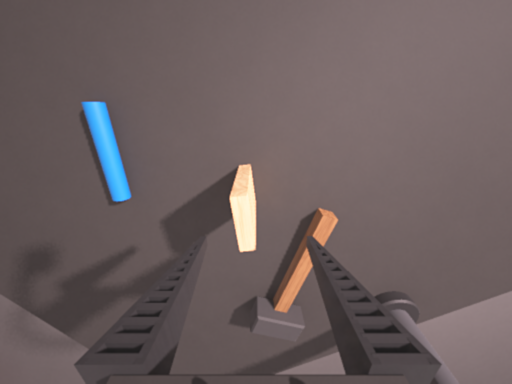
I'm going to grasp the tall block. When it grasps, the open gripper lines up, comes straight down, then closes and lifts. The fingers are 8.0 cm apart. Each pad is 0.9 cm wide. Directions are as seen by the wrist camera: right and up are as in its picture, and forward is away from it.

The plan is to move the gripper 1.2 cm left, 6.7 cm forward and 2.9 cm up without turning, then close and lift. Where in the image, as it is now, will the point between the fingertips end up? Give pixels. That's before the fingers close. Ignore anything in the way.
[246, 200]

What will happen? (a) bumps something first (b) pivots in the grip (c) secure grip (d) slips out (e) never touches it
c

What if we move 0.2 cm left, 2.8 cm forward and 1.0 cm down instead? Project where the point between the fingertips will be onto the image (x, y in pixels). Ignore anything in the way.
[254, 243]

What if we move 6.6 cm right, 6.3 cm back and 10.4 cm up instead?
[394, 56]

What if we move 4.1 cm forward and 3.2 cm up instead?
[256, 199]

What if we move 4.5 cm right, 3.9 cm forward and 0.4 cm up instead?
[301, 227]
